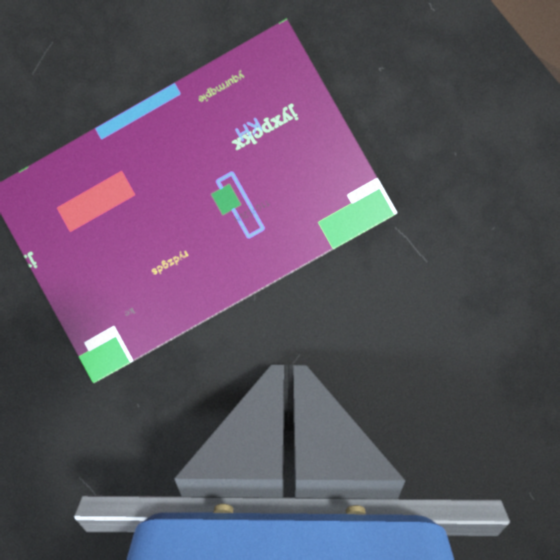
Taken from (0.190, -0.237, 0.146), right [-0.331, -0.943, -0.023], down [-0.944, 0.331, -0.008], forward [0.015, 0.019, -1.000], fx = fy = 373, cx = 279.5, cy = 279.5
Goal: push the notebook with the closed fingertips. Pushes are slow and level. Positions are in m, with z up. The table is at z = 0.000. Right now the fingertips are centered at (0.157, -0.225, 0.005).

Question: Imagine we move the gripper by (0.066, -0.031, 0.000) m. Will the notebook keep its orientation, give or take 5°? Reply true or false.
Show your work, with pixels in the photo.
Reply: The push goes from (288, 374) to (307, 182).
In the photo, it goes mostly up.
The center of mass is at (193, 204).
The push's line passes right of the center of mass.
Pushing up, right of the center of mass, turns it counterclockwise.
Answer: false
